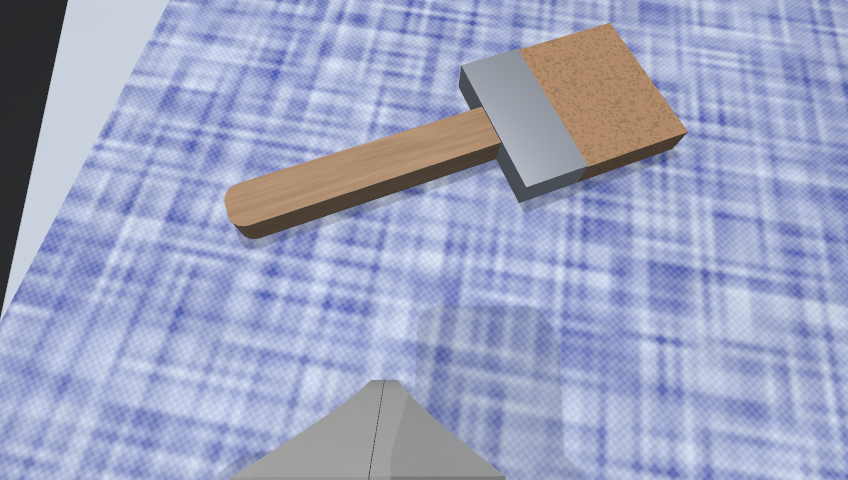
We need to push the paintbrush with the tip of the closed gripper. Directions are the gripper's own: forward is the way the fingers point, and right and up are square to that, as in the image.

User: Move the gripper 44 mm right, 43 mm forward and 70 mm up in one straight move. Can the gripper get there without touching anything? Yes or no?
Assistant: Yes
